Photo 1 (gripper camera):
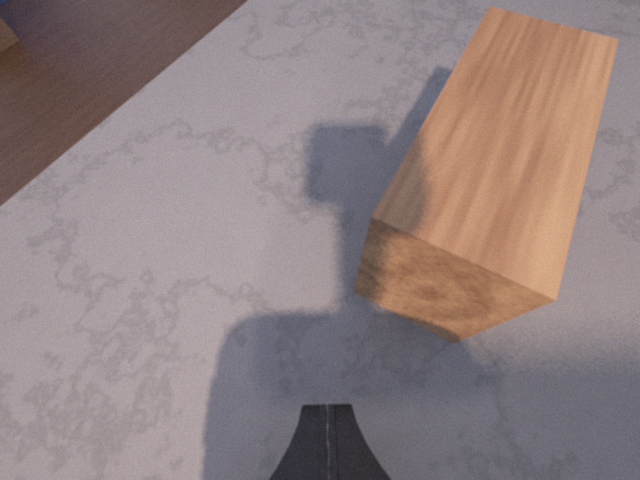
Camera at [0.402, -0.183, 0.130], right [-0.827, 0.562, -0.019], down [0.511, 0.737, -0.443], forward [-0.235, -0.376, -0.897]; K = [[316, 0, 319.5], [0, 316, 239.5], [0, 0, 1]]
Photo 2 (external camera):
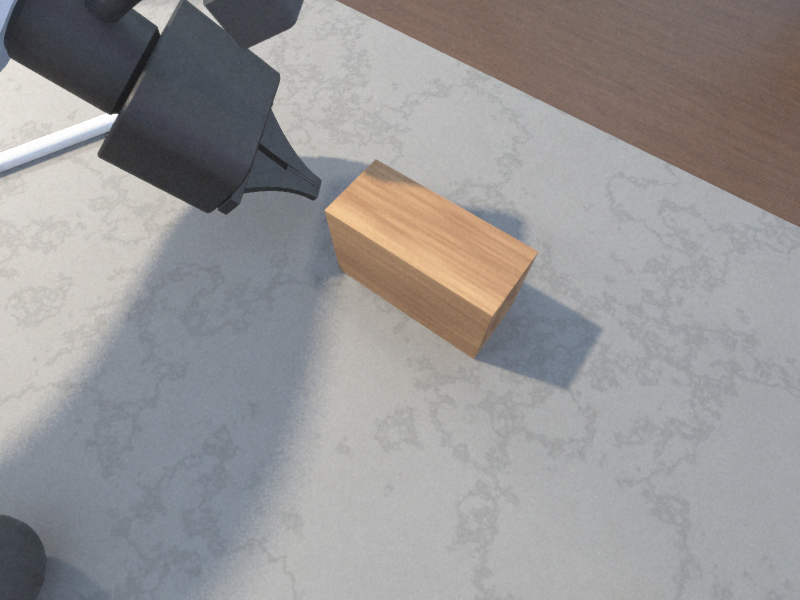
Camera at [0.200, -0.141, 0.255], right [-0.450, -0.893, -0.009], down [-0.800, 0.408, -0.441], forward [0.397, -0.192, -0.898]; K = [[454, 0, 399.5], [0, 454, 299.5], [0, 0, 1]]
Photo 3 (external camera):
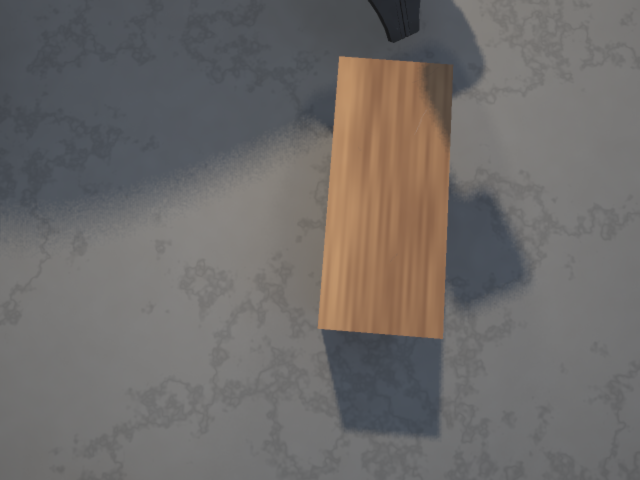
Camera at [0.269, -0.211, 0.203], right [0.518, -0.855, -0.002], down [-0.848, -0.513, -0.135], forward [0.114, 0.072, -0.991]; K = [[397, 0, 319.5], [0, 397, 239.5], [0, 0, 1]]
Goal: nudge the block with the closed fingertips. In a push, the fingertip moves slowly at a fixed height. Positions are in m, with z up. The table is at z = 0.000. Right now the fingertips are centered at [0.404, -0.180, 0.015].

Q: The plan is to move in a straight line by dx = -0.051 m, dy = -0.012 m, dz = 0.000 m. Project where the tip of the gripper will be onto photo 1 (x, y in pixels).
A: [422, 291]

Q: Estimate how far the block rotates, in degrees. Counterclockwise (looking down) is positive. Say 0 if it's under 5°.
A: 0
